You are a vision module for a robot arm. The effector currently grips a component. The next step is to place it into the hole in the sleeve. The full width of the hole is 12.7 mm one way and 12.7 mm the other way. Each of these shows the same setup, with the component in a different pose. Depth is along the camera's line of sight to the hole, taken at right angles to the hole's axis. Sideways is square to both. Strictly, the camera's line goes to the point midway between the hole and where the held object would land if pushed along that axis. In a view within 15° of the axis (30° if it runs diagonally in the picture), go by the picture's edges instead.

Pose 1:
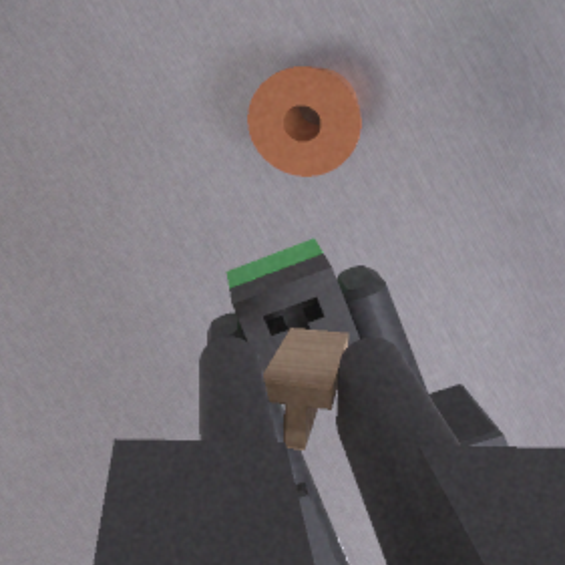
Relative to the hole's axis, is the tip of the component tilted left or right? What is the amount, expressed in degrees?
12° right
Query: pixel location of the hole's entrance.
(299, 330)

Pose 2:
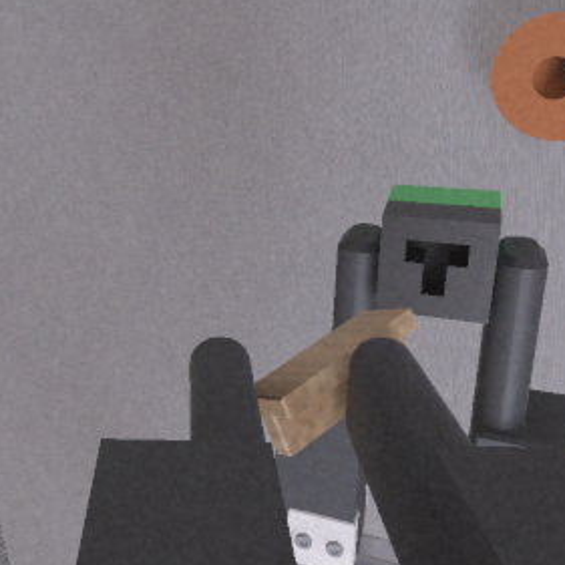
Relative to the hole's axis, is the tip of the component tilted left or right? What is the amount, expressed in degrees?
28° right
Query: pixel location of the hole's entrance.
(434, 269)
